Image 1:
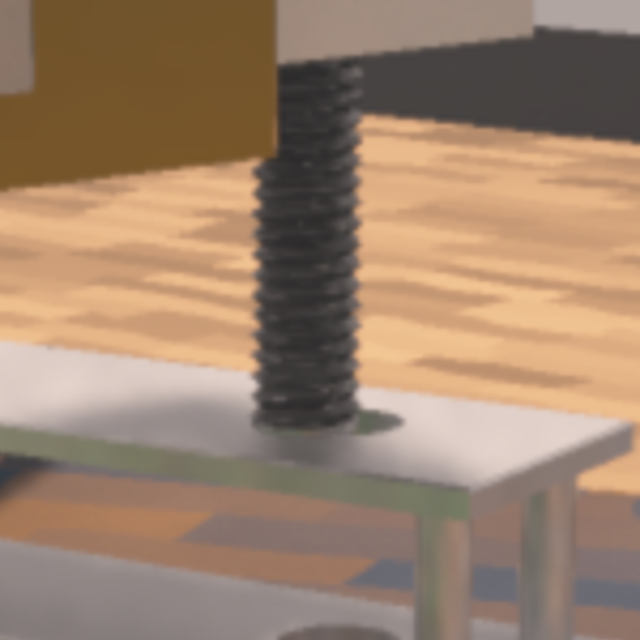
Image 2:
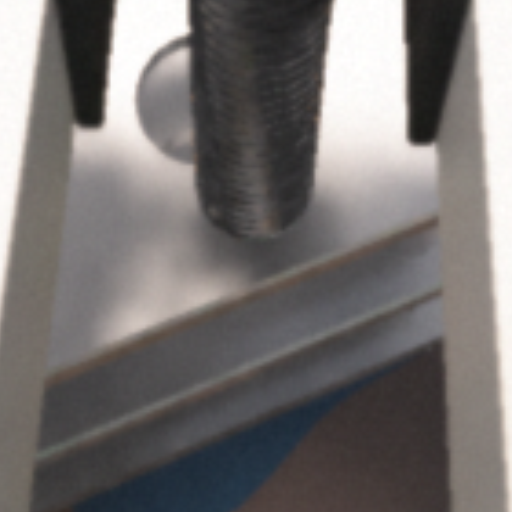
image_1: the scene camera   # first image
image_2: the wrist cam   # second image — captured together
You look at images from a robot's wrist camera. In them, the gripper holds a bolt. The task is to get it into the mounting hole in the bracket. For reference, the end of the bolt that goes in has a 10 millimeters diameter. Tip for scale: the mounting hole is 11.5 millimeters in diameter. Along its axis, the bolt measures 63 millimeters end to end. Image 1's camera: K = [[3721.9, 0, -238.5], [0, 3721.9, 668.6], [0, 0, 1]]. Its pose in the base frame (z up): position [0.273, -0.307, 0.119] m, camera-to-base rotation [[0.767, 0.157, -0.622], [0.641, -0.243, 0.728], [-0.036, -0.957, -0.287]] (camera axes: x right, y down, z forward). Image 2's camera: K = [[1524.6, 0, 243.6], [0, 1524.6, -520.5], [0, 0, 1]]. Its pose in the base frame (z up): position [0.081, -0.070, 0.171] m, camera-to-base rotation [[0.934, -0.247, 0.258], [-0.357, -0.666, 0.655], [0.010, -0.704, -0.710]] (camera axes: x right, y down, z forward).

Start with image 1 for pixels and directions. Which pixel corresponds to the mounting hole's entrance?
[341, 421]
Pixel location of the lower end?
[305, 426]
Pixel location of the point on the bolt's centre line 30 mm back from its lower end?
[307, 91]
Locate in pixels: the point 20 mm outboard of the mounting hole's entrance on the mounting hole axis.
[343, 204]
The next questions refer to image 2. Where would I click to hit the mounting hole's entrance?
[201, 96]
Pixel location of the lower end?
[253, 180]
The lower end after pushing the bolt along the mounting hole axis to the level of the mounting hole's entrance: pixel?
[253, 186]
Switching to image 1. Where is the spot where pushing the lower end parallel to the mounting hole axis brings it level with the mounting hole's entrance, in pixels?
[305, 442]
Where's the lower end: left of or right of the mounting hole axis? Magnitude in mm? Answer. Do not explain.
left, 3.2 mm
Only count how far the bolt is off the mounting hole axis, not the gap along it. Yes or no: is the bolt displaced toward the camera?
Yes
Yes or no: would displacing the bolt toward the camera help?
No
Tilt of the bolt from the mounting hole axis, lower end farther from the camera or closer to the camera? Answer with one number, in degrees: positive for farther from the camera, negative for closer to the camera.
0.0
